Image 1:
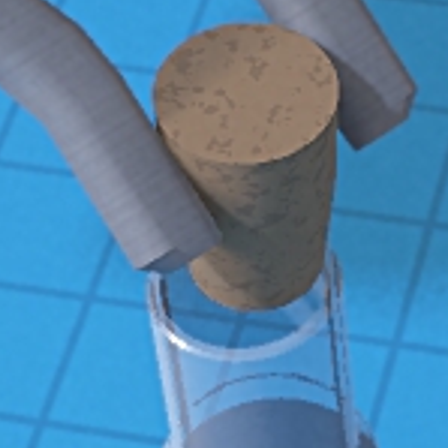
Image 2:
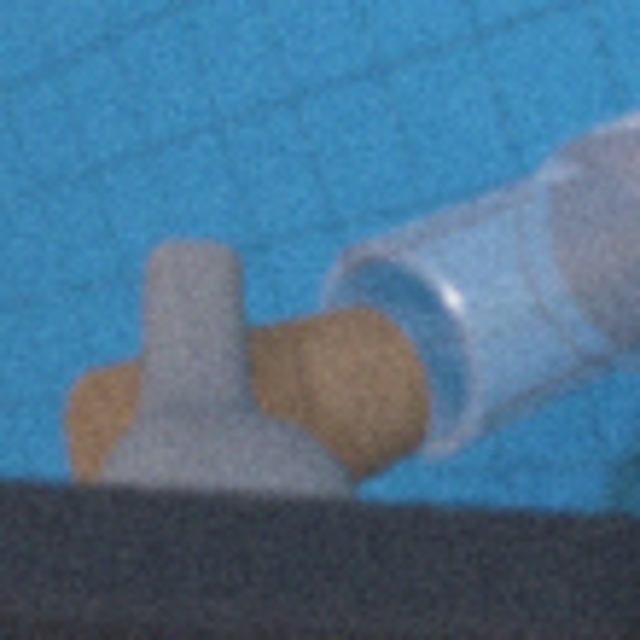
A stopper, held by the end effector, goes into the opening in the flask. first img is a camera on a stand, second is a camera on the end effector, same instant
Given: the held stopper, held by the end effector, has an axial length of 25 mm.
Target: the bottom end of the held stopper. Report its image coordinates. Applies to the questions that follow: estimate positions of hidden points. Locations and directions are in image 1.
[256, 256]

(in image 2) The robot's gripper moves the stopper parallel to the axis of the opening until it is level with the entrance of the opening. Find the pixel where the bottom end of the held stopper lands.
[393, 375]

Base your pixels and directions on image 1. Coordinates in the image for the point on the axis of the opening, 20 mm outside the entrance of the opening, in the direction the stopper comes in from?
[225, 146]

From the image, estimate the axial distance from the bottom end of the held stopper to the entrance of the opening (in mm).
2.0 mm

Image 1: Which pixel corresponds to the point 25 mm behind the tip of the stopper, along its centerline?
[245, 94]

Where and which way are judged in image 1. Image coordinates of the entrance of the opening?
[243, 281]

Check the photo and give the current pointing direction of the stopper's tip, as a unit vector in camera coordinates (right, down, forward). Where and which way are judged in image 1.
[0.01, 0.65, 0.76]

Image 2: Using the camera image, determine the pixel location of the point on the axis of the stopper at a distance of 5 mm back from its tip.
[331, 400]

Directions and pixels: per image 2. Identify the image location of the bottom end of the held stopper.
[376, 383]

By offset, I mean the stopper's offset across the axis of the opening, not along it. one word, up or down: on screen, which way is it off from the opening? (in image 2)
down

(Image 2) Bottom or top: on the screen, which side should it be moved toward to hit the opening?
top

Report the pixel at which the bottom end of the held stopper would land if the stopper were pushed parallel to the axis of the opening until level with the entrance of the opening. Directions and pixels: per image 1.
[258, 269]

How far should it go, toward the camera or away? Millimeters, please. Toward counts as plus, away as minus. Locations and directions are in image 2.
+1.3 mm

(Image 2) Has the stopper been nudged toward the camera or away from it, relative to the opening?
Away from it

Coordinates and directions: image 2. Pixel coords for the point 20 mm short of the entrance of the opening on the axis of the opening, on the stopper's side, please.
[213, 435]

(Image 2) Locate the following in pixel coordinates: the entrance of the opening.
[394, 354]

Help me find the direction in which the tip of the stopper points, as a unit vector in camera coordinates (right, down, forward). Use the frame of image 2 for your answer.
[0.82, -0.31, 0.48]

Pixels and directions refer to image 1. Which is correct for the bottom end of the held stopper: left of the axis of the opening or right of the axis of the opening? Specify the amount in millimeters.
right, 1.6 mm
